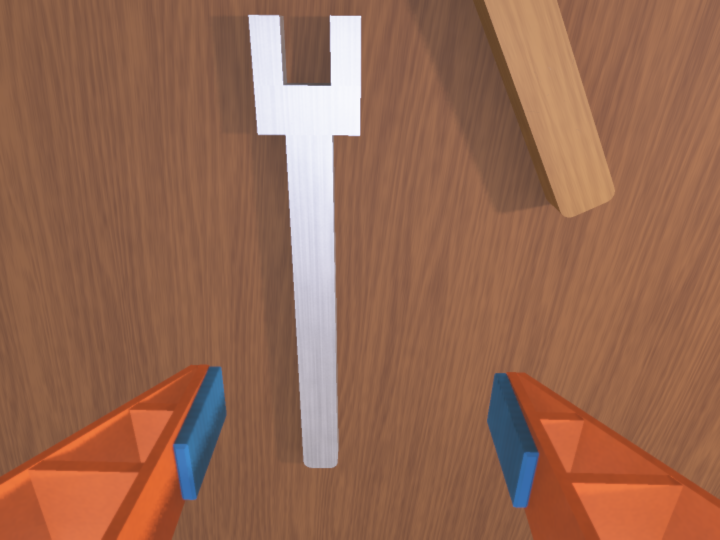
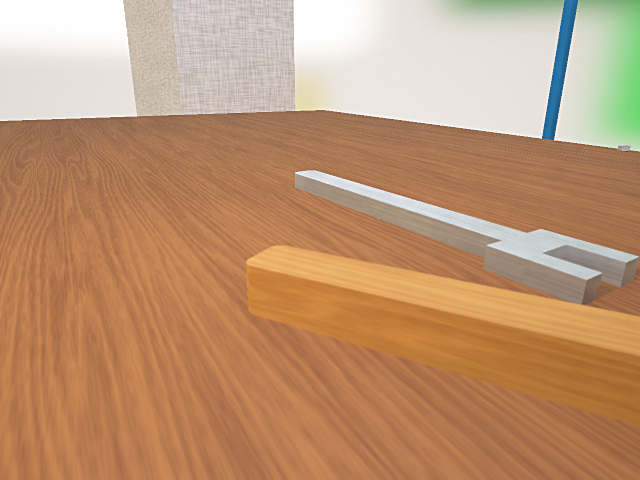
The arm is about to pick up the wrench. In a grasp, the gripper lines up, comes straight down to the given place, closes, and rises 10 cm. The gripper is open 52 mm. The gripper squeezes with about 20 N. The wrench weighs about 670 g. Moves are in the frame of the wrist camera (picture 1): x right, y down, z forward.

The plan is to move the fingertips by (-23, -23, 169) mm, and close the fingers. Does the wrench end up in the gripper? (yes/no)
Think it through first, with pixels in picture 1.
Open fingertips: (265, 270) and (363, 272)
Their height above the table: 16 mm
Way in: clear.
Between the pads: nothing. They close 3 mm short of it.
Answer: no
